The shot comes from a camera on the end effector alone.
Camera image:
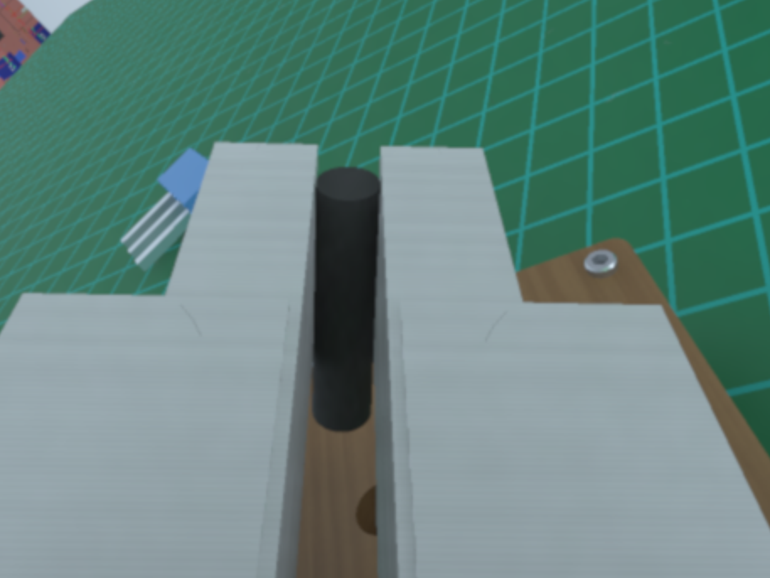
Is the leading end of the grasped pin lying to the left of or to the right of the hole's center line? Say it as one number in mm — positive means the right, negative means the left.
0
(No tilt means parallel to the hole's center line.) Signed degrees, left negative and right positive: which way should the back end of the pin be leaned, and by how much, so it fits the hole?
-20°
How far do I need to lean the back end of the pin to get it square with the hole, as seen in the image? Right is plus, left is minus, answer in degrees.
-20°
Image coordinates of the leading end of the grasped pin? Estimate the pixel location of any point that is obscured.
(341, 409)
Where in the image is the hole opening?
(384, 507)
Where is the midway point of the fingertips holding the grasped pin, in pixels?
(346, 240)
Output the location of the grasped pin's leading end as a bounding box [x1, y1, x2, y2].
[312, 387, 371, 432]
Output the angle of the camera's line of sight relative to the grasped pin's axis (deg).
47
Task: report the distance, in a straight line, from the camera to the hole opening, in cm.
12.6 cm
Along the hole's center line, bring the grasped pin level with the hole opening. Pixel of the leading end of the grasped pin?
(384, 507)
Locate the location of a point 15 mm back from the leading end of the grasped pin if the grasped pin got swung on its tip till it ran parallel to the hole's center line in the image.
(297, 307)
